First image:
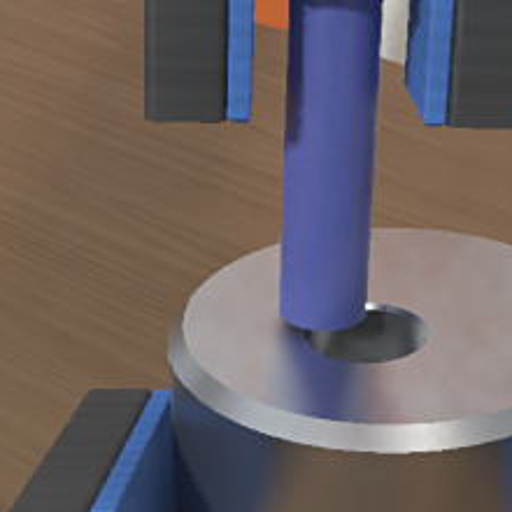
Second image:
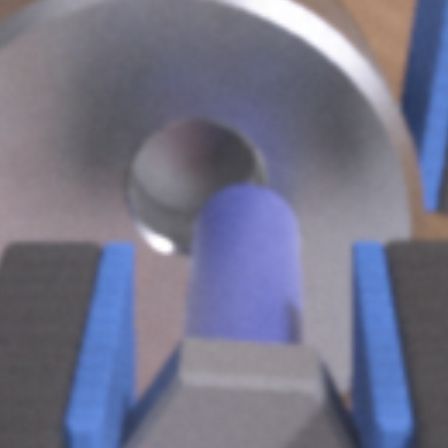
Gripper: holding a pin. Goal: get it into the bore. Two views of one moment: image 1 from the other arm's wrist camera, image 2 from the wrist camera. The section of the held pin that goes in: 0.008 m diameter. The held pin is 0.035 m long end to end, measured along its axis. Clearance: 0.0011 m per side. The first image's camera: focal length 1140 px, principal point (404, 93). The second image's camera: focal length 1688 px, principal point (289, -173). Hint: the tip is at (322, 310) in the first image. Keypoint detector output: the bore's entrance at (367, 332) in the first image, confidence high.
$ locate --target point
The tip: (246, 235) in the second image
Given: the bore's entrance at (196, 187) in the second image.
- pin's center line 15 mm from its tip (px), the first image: (329, 153)
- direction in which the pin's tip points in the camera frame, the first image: [-0.06, 0.97, 0.25]
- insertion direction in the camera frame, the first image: [-0.01, 0.96, 0.28]
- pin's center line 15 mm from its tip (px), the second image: (244, 326)
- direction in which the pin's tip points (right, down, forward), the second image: [-0.02, -0.17, 0.99]
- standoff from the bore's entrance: 0.4 mm
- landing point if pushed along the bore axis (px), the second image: (245, 233)
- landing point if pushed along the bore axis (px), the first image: (322, 314)
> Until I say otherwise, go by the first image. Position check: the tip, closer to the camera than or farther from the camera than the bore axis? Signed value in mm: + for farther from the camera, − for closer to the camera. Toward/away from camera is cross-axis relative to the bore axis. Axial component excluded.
3.5
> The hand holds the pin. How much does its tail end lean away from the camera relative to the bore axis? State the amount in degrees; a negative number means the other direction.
1
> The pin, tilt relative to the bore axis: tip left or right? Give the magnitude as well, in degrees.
3 deg left
